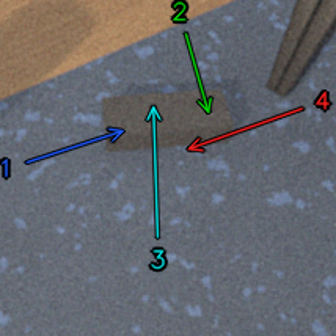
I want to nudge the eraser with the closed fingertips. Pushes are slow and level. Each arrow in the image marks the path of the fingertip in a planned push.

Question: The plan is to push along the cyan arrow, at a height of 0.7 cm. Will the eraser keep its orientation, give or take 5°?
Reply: No

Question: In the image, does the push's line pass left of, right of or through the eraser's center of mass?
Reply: Left of it

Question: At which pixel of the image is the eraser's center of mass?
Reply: (165, 119)

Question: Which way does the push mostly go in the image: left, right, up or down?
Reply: up
